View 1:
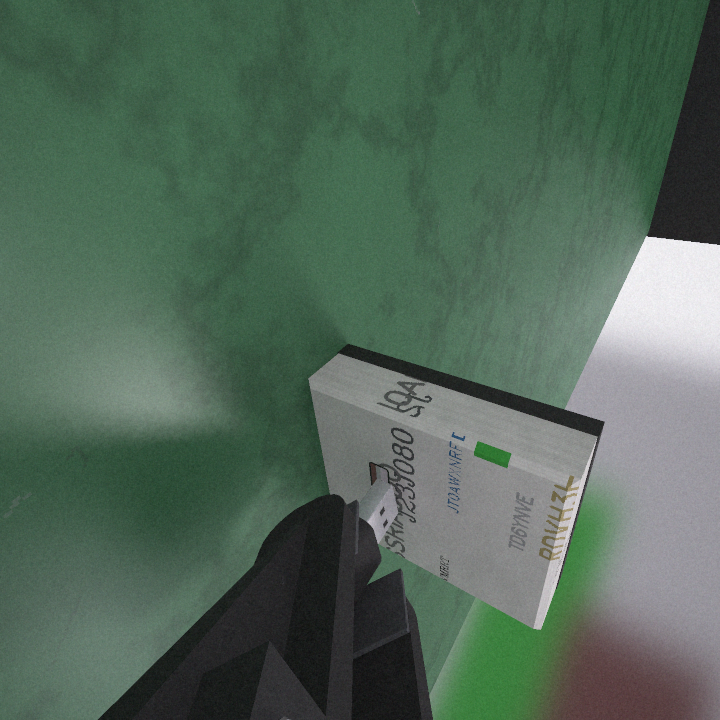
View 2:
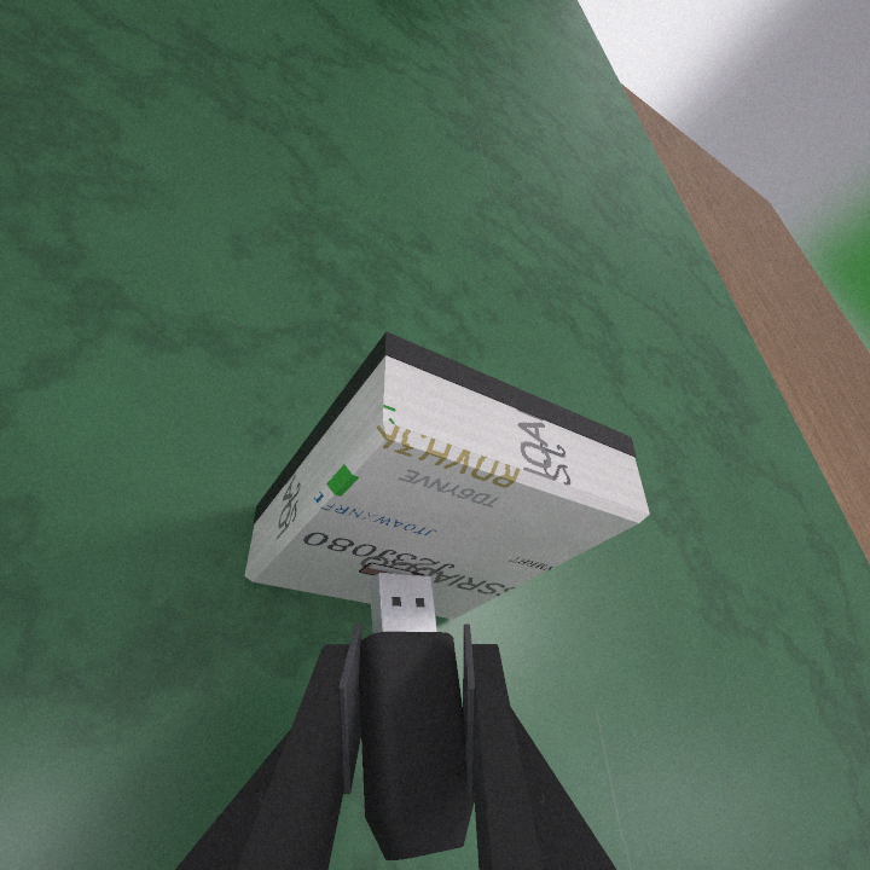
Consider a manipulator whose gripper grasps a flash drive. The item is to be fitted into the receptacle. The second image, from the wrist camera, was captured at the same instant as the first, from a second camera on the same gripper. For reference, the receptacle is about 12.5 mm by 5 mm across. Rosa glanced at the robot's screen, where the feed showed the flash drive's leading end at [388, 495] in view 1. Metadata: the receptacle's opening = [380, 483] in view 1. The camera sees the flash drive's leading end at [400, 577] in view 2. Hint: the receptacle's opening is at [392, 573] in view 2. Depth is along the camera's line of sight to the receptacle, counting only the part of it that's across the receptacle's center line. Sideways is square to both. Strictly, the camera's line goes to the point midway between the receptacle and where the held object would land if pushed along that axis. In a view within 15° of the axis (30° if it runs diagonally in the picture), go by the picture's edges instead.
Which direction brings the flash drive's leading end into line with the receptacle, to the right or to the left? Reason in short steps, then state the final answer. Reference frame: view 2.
Leading end at [400, 577], receptacle at [392, 573]
Gap along the axis ≈ 2.3 mm
Pushed straight in, it lands at [400, 566]
Its miss has a component of 8.2 px to the right
Scale that way ≈ 4.81 px/mm
Offset = 8.2 / 4.81 = 1.7 mm
So: left

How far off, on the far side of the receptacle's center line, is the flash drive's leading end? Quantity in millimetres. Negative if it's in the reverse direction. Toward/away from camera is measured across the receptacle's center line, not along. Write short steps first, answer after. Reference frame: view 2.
View 2: leading end at [400, 577], receptacle at [392, 573]
View 1: leading end at [388, 495], receptacle at [380, 483]
Let g be the gap along the axis, d the offset away from view 2's camera, and s the offset to the right in view 2
s ≈ 1.7 mm
In view 2 it looks 0.8 mm out along the axis: 0.93 g + 0.38 d = 0.8
In view 1 it looks 3.4 mm across the axis (right is positive): -0.57 d + 0.82 s = 3.4
Solving: g = 2.3 mm, d = -3.5 mm
So: -3.5

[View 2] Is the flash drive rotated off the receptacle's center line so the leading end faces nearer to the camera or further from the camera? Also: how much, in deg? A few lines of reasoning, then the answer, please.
Leading end at [400, 577]
30 mm back along its center line: [415, 743]
If it were straight, that would be at [396, 743]
The difference has a component of 1.5 px further from the camera
At about 0.85 px/mm, that's 1.5 / 0.85 = 1.8 mm
Its rear end leans asin(1.8 / 30) = 3° that way, so its leading end points nearer to the camera
So: 3 deg nearer

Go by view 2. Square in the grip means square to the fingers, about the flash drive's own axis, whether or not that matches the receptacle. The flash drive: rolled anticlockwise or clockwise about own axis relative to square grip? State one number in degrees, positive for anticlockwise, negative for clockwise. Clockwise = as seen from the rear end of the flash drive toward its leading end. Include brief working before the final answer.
Across its leading end, its midline runs from [373, 575] to [425, 579]
Square in the fingers, that would run from [371, 581] to [429, 574]
So it's rolled about 32° clockwise
So: -32

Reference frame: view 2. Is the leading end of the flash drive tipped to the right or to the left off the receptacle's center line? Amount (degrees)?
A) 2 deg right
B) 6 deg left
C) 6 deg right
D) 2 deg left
B
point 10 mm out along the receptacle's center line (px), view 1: [357, 511]
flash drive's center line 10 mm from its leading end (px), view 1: [366, 528]
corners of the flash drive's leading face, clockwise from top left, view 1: [377, 477], [392, 484], [398, 512], [384, 505]
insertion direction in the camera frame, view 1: [0.56, -0.51, 0.65]
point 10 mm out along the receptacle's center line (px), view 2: [390, 620]
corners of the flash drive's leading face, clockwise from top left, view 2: [368, 579], [378, 571], [431, 575], [420, 582]
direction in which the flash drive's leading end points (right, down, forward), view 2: [-0.12, -0.84, 0.52]
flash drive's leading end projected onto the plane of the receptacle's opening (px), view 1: [393, 489]

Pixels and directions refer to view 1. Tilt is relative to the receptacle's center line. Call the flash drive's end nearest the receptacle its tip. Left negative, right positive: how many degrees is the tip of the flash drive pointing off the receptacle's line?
-3°

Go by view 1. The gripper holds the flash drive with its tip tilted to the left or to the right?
The tip is tilted to the left.
